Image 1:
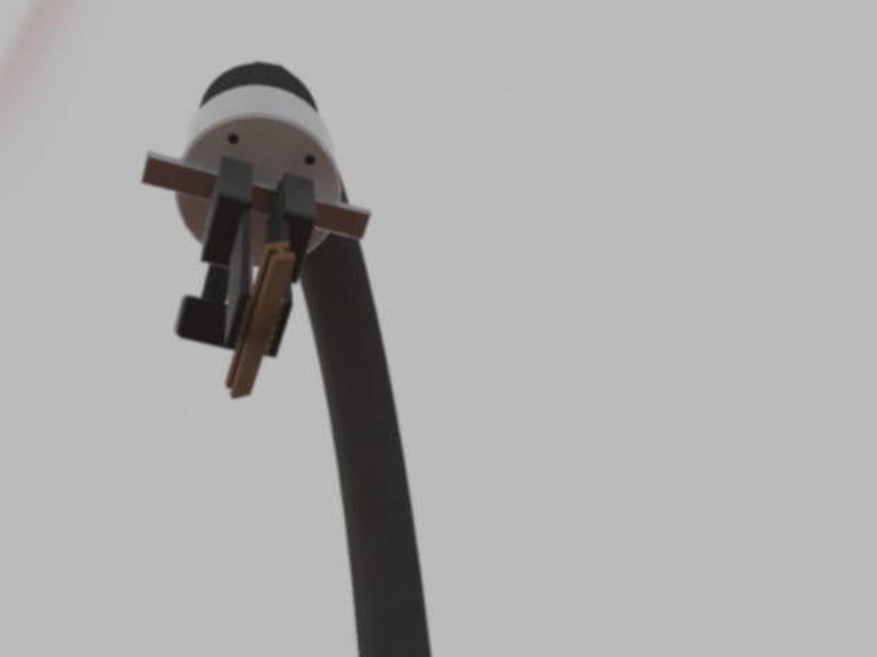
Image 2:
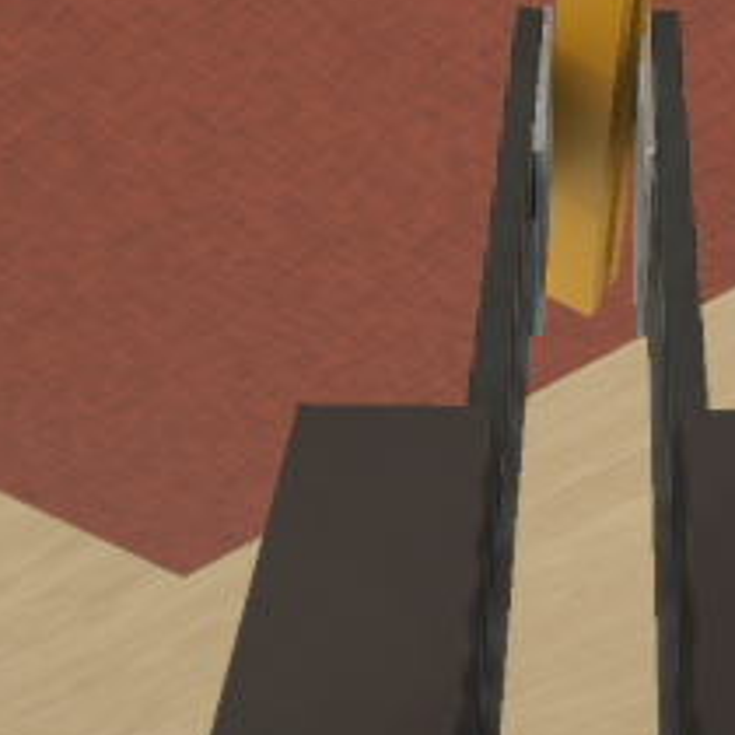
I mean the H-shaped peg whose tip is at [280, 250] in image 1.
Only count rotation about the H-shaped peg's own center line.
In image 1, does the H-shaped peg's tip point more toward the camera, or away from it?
toward
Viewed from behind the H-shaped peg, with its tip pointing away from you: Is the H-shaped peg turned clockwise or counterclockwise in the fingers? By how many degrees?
28° clockwise
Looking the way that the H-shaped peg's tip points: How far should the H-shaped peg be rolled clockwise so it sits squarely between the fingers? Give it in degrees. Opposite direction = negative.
-28
